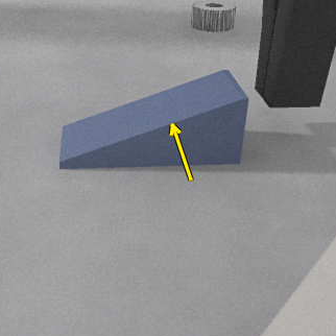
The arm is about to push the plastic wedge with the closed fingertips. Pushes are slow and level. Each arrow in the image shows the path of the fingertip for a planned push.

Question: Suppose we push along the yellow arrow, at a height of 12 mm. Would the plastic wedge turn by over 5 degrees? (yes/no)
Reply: no
